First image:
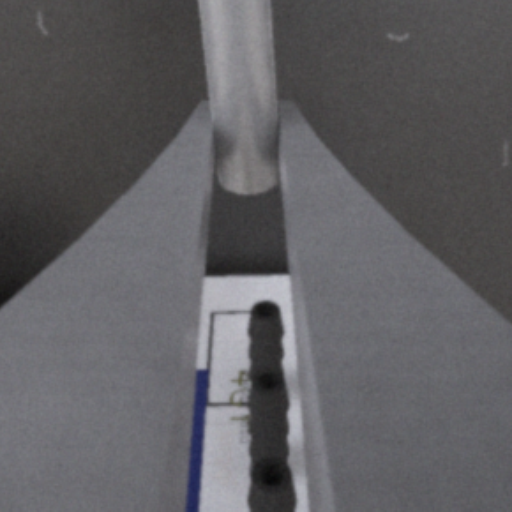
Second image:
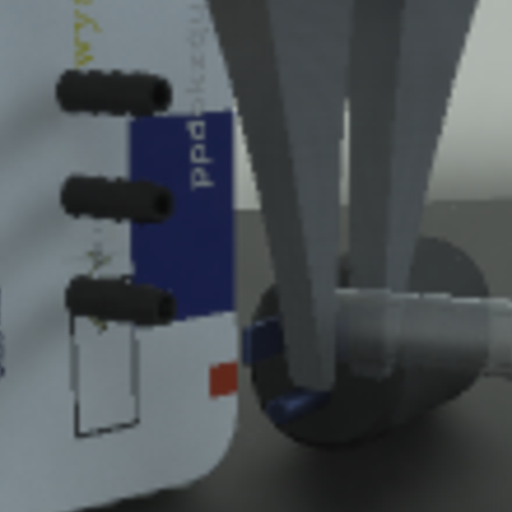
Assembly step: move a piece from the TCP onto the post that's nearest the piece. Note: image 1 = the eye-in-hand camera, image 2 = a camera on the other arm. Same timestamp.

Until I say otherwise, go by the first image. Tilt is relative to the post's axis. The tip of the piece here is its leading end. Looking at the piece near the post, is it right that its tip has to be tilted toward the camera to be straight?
Yes
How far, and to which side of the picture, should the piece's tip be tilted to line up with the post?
3° to the left
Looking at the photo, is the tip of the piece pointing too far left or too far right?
It's pointing too far right.
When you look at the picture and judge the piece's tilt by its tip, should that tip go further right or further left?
The tip should go further left.
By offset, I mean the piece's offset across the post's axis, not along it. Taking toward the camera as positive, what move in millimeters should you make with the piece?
-0.8 mm
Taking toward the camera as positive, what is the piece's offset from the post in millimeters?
0.8 mm
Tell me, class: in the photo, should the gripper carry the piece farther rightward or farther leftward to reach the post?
It should carry it farther rightward.
